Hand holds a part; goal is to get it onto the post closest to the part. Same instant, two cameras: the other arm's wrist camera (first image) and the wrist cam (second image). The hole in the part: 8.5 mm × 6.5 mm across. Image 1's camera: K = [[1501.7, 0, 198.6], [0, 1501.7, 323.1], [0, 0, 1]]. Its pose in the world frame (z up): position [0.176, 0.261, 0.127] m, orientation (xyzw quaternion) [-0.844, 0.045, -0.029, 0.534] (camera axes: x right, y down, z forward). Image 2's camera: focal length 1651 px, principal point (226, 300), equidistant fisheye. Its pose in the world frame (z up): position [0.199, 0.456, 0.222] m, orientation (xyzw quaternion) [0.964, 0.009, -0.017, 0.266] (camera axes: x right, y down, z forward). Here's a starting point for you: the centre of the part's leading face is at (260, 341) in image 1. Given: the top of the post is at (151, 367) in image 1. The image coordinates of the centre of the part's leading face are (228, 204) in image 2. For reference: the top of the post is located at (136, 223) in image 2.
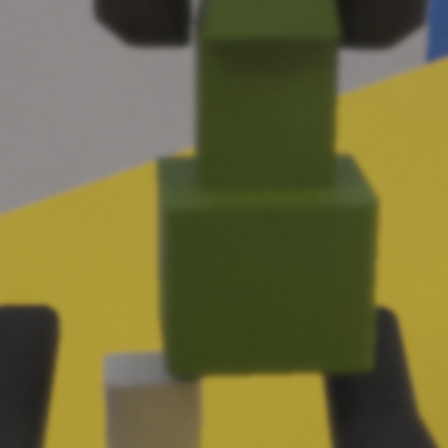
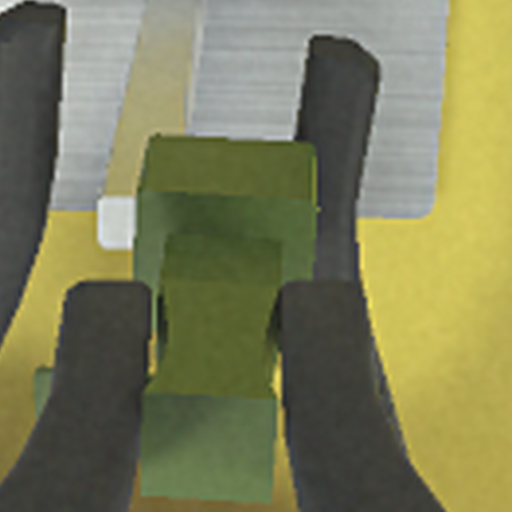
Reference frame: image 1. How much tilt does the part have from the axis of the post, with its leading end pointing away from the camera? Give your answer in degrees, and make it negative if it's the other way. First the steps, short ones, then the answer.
Leading end at (260, 341)
20 mm back along its center line: (264, 115)
If it were straight, that would be at (265, 119)
The difference has a component of 4.3 px farther from the camera
At about 3.76 px/mm, that's 4.3 / 3.76 = 1.1 mm
Its tail end leans asin(1.1 / 20) = 3° that way, so its leading end points closer to the camera
=> -3
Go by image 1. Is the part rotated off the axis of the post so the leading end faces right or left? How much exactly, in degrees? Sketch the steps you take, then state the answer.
Leading end at (260, 341)
20 mm back along its center line: (264, 115)
If it were straight, that would be at (265, 119)
The difference has a component of 0.8 px left
At about 12.31 px/mm, that's 0.8 / 12.31 = 0.1 mm
Its tail end leans asin(0.1 / 20) = 0° that way
=> 0°
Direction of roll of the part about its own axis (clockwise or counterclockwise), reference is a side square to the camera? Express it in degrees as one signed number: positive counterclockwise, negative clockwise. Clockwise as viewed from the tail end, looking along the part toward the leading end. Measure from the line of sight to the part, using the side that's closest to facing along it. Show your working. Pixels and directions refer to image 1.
Across its leading end, its midline runs from (161, 344) to (359, 338)
Square to the camera, that would run from (161, 339) to (360, 342)
So it's rolled about 6° counterclockwise
=> 6
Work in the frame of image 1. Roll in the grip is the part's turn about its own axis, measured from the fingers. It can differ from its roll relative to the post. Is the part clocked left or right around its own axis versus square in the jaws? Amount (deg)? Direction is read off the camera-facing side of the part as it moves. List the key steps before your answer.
Across its leading end, its midline runs from (161, 344) to (359, 338)
Square in the fingers, that would run from (161, 346) to (358, 336)
So it's rolled about 3° left
=> left, 3°
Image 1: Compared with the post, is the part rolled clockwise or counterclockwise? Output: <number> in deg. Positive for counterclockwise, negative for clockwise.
-2
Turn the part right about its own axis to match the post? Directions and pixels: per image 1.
yes
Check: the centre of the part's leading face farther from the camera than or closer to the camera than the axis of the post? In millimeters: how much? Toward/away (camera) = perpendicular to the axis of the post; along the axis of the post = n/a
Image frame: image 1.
farther, 3.9 mm
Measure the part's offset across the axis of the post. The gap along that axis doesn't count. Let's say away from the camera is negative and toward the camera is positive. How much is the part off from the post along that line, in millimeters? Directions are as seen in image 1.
-3.9 mm
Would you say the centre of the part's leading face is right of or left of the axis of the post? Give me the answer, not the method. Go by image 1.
right
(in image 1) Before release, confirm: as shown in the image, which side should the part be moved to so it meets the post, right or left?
Left
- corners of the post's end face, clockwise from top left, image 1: (102, 353), (195, 349), (203, 381), (105, 386)
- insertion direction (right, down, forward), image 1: [0.00, 0.90, 0.43]
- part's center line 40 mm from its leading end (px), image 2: (211, 404)
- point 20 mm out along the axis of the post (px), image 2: (118, 323)
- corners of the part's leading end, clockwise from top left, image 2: (147, 132), (316, 141), (305, 274), (143, 265)
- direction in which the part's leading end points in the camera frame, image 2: [0.03, -0.46, 0.89]
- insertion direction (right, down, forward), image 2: [0.04, -0.51, 0.86]
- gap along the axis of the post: 0.6 mm
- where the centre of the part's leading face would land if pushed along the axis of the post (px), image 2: (228, 202)
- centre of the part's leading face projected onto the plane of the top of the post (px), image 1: (260, 347)
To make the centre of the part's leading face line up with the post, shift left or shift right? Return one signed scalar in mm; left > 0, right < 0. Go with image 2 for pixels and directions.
9.3
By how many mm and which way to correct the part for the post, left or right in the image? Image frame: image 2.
9.3 mm left
